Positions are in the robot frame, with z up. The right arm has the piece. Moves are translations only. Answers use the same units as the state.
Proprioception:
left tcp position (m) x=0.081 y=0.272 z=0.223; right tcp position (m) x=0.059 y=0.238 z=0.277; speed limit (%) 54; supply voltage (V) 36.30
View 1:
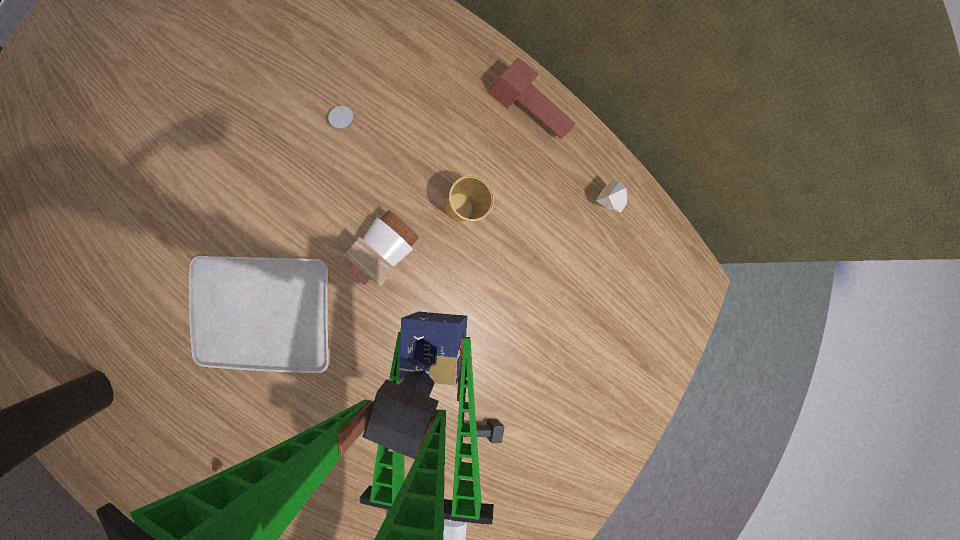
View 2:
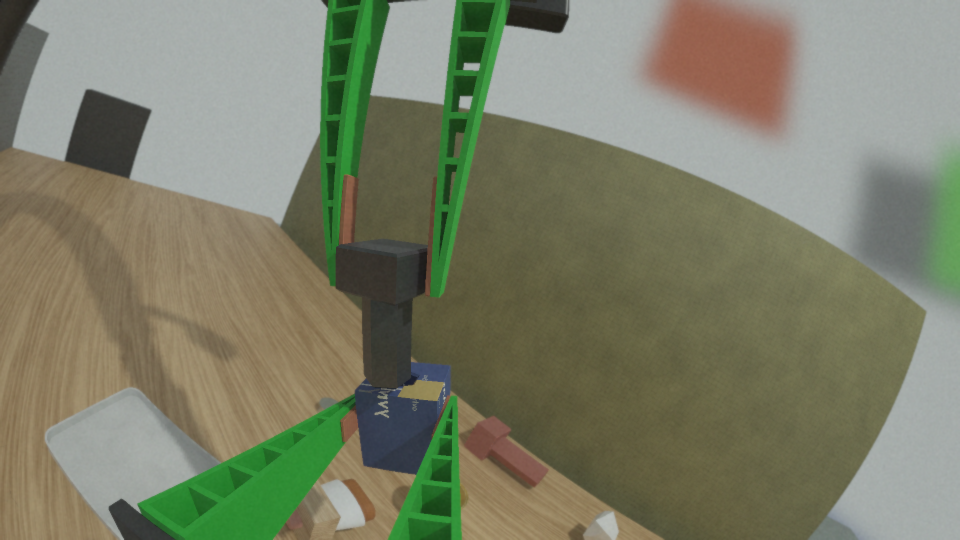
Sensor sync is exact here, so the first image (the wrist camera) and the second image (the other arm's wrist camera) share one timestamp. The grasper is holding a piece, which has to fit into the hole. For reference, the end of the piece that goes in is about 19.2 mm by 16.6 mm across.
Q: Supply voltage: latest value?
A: 36.30 V
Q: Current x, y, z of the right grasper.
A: x=0.059 y=0.238 z=0.277
